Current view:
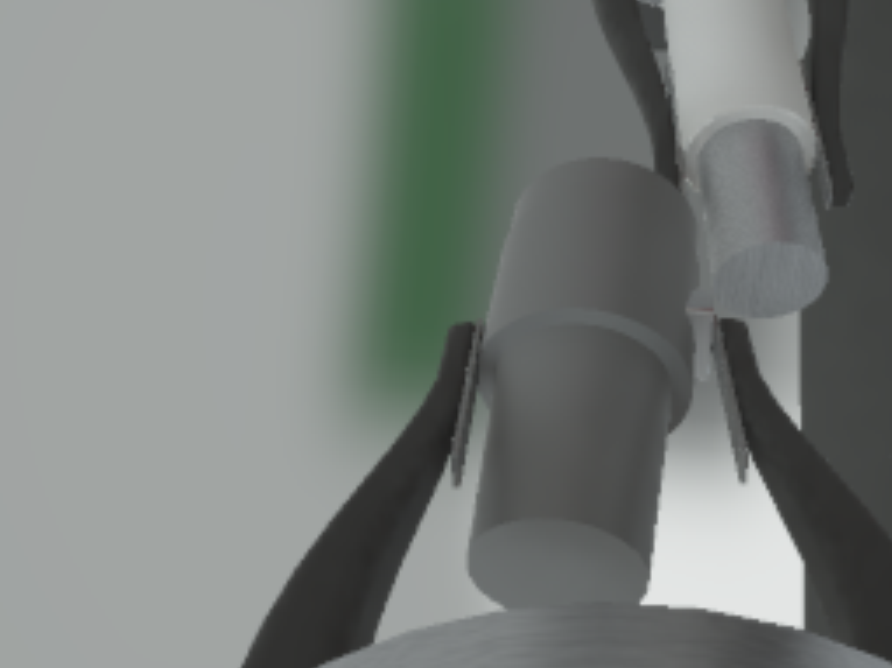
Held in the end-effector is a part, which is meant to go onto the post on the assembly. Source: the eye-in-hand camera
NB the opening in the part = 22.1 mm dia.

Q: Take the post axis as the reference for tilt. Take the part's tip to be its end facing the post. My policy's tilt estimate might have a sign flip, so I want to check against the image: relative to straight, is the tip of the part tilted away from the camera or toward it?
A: The tip is tilted away from the camera.
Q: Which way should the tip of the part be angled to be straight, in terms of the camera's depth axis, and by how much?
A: Toward the camera, 6°
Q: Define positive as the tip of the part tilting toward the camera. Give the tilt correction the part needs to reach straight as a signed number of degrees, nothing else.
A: 6
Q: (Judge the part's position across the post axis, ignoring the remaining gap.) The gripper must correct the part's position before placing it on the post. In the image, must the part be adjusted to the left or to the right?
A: To the right
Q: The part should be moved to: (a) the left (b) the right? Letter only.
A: b
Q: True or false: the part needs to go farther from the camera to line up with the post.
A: True
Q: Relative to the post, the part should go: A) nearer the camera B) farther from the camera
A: B
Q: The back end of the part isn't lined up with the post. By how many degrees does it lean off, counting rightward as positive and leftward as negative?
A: -7°
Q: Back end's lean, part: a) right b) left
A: b
